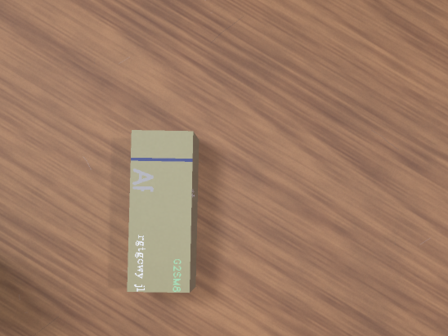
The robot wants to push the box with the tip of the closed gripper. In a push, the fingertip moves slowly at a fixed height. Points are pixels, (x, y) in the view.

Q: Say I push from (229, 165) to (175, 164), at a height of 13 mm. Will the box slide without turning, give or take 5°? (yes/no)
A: no
